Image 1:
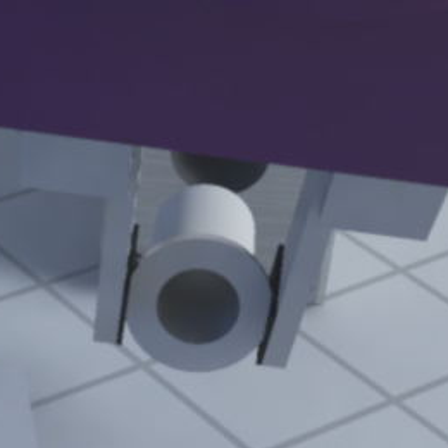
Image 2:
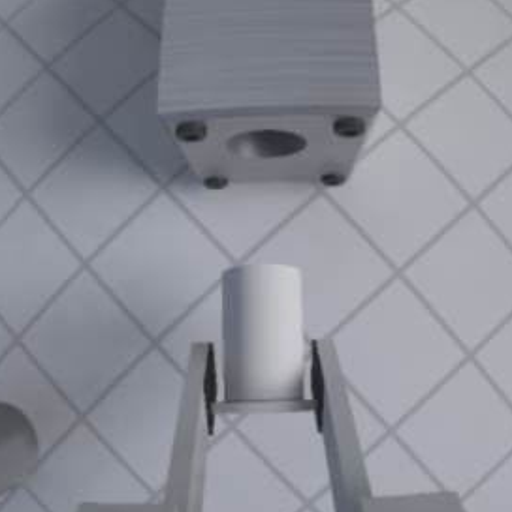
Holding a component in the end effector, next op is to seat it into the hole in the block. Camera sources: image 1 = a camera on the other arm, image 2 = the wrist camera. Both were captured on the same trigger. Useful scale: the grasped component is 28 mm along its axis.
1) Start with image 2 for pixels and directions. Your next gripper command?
Tilt the component's rear end 7° away from the viewer, pivoting on its leading end. Shift the component 1.5 mm to the right. Then guide it straight in.
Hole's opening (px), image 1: [220, 151]
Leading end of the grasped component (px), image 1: [203, 231]
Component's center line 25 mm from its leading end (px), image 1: [198, 299]
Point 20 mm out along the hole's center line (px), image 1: [215, 209]
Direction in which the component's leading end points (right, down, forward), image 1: [0.15, -0.51, 0.85]
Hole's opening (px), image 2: [266, 144]
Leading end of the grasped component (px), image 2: [261, 273]
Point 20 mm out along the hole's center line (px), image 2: [267, 235]
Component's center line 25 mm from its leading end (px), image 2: [264, 397]
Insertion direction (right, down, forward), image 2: [-0.02, -1.00, -0.08]
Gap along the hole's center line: 27.8 mm
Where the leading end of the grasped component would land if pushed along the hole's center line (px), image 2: [259, 144]
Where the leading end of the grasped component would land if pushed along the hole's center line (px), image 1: [211, 150]
